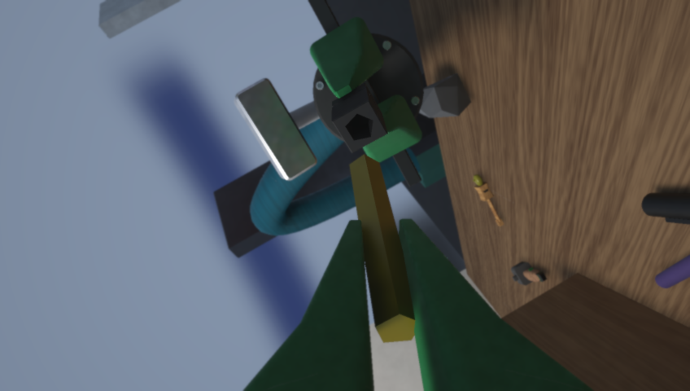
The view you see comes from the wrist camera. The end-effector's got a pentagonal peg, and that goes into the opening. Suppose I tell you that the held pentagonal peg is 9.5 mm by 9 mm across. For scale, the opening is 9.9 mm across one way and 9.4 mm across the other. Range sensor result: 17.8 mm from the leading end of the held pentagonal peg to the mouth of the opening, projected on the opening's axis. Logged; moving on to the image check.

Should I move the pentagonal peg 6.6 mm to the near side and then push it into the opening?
No. Swing the pentagonal peg's tail end 2° left and 7° to the near side, pivoting on its leading end. Turn it 10° counterclockwise, as seen from its tail end. Then make that move, and guide it straight in.
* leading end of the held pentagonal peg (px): (364,167)
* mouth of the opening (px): (360,127)
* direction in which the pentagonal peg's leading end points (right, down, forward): [-0.08, -0.60, 0.80]
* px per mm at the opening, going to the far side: 2.7
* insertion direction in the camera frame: [-0.02, -0.50, 0.87]
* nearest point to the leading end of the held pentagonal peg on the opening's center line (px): (362,148)
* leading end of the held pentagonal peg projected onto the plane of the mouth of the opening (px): (361,145)
